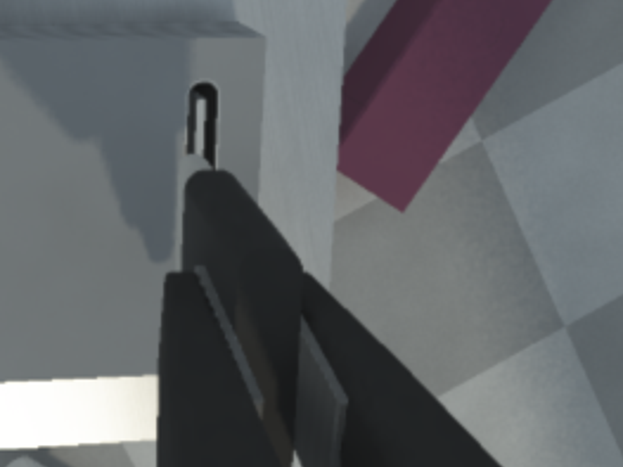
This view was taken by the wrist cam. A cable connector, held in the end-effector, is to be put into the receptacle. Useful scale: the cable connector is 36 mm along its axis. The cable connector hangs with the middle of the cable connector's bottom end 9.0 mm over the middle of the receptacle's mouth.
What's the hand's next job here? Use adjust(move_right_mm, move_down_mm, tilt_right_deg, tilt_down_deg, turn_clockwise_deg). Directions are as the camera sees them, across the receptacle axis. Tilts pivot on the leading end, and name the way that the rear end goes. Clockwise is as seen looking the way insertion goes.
adjust(4.8, -8.2, 6, 0, 0)
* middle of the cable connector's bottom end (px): (189, 241)
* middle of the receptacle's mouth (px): (200, 168)
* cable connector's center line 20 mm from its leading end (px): (226, 304)
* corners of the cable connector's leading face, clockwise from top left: (178, 154), (207, 154), (200, 326), (172, 326)
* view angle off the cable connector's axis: 27°
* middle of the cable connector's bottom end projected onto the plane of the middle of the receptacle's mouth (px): (169, 218)
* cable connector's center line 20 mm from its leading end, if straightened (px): (241, 303)
